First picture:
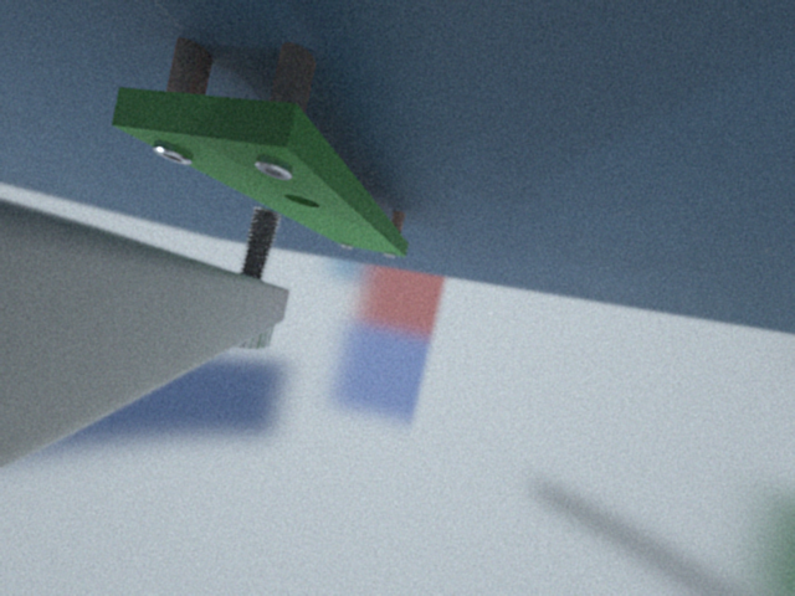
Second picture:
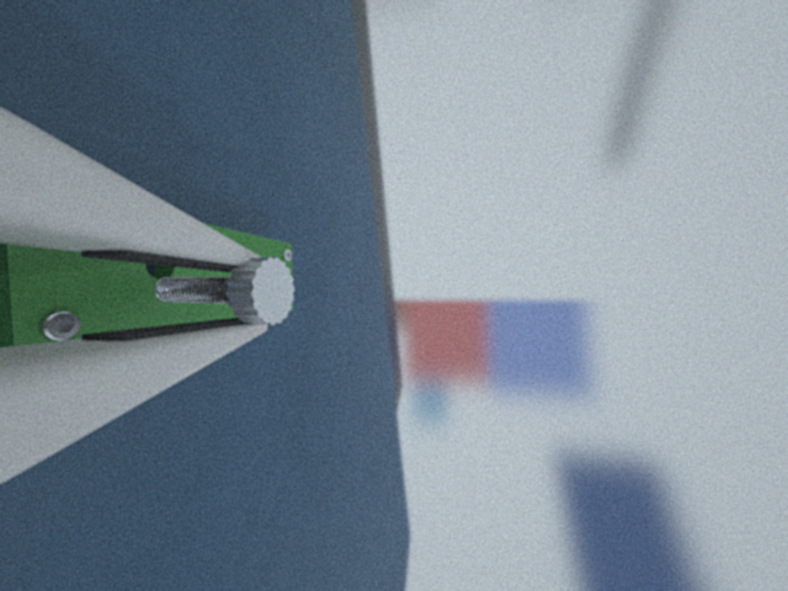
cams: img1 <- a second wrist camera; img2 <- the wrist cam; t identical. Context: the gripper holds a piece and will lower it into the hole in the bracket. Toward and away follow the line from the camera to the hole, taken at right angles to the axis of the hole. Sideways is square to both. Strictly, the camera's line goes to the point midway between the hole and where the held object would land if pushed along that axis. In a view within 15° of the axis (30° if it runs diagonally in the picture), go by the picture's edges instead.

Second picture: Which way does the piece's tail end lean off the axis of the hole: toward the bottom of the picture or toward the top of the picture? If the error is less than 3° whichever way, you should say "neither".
neither
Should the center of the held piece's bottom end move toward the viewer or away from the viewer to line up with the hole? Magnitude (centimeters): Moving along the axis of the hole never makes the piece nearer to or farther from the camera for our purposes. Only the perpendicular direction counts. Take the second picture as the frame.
Away, 0.25 cm
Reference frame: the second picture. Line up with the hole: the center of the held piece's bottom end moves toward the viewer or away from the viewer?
Away
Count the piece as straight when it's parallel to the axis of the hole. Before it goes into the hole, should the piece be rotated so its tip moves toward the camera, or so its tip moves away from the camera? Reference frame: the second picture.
It should be rotated so its tip moves toward the camera.
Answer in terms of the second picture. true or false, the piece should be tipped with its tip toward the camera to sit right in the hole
true
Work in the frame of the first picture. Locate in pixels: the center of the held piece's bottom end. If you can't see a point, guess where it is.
[268, 211]
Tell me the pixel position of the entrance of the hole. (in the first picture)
[302, 201]
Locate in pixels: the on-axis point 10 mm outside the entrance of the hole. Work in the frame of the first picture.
[292, 245]
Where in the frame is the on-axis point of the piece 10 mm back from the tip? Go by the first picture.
[256, 255]
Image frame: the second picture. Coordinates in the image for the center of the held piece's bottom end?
[166, 289]
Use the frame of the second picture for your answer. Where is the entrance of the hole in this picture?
[160, 264]
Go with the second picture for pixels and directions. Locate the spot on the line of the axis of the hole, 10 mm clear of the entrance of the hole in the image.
[195, 263]
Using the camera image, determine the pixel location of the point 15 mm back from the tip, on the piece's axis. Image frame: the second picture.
[220, 290]
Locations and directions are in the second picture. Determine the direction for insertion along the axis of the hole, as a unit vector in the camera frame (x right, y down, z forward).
[-0.98, 0.00, 0.18]
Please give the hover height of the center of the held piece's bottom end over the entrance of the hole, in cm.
0.40 cm
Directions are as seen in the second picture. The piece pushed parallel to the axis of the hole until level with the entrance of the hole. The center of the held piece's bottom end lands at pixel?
[152, 289]
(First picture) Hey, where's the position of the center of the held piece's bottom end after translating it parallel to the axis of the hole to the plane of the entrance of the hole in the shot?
[272, 193]
